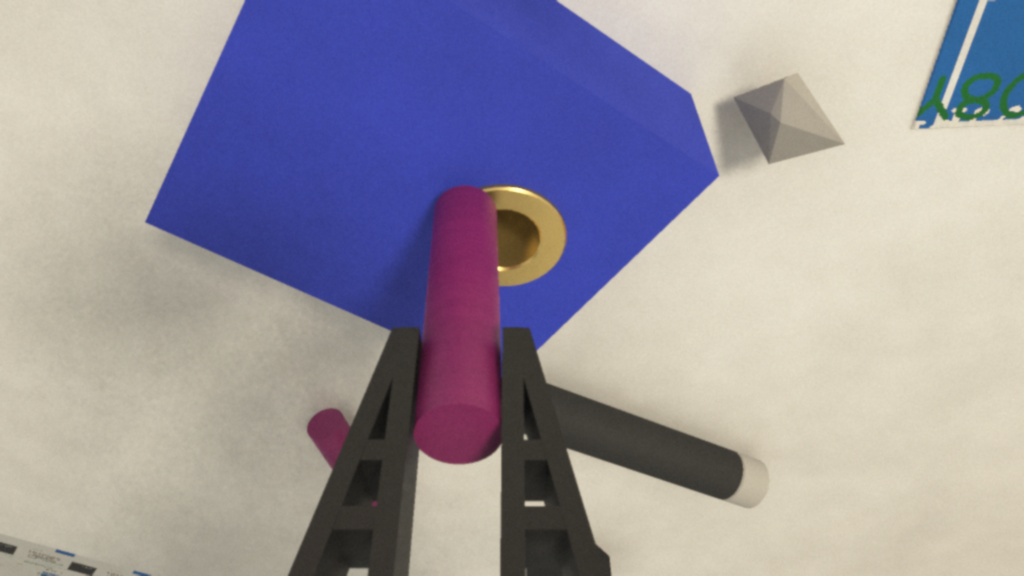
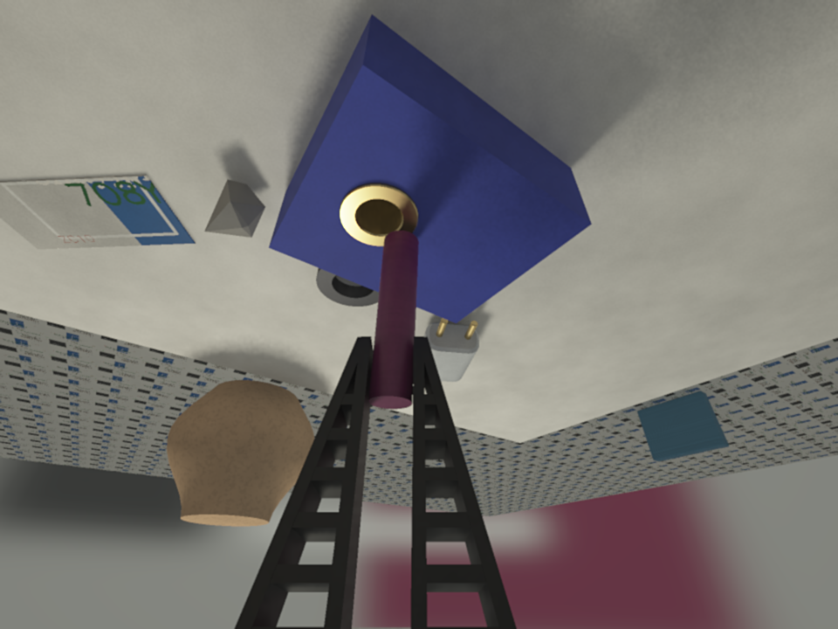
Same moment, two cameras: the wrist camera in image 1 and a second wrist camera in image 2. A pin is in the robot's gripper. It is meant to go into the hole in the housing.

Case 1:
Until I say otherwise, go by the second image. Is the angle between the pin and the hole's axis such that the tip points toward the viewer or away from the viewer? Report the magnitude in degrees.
6 degrees toward
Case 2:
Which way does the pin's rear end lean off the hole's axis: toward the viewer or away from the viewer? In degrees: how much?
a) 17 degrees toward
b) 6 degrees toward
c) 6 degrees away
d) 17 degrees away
c
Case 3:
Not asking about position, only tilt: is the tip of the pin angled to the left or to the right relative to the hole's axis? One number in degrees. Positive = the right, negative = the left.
1
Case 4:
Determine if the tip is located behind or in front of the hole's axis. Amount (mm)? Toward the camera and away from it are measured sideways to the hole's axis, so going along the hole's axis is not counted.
8.7 mm behind
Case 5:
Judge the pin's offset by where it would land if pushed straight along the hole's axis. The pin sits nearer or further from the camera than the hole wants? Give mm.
Further, 8.7 mm.
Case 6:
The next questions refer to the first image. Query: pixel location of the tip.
(465, 212)
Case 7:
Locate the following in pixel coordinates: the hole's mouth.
(502, 240)
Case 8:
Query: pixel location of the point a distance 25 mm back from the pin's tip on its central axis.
(463, 283)
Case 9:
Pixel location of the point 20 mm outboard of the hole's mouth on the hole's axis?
(501, 303)
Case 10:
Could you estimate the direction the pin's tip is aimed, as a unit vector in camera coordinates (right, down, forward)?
[-0.03, -0.61, 0.79]
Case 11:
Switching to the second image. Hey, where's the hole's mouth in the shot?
(379, 218)
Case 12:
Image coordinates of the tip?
(401, 242)
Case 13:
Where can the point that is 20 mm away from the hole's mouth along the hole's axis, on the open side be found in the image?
(375, 259)
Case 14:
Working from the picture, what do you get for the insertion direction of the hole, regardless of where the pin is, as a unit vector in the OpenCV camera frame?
[0.00, -0.82, 0.57]
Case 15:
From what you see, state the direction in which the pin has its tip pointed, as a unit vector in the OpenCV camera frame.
[0.03, -0.87, 0.49]
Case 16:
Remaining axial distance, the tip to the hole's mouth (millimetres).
2.3 mm
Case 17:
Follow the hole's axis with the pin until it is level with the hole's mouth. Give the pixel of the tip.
(401, 238)
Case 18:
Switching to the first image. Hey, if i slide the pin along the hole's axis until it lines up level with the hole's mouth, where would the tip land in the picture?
(465, 206)
